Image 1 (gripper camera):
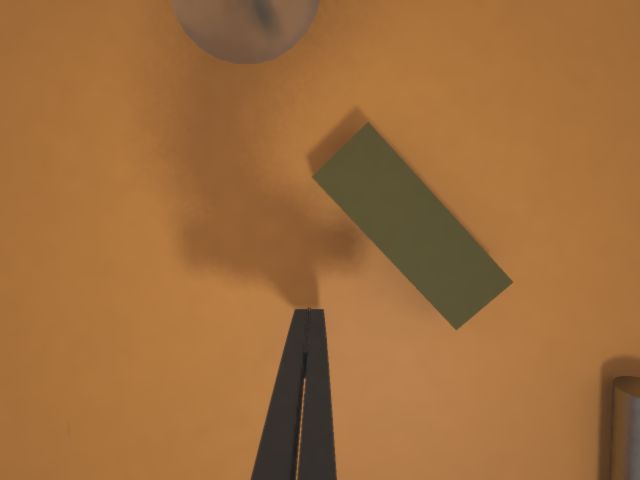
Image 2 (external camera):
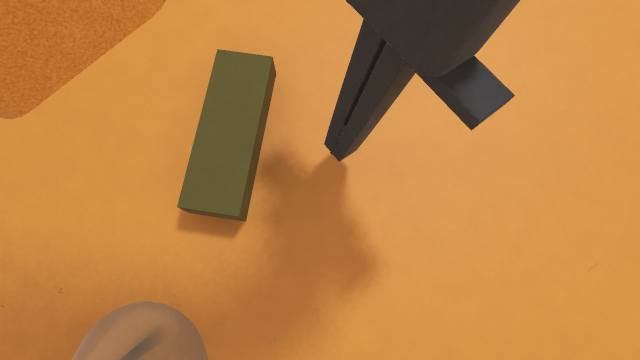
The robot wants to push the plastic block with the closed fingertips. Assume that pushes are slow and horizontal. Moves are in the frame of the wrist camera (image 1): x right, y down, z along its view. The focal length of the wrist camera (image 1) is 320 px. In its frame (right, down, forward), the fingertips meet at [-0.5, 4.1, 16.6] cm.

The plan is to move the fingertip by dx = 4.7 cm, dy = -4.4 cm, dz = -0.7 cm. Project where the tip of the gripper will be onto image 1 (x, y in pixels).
[403, 234]

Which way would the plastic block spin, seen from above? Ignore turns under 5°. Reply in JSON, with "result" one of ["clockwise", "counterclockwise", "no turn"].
{"result": "no turn"}
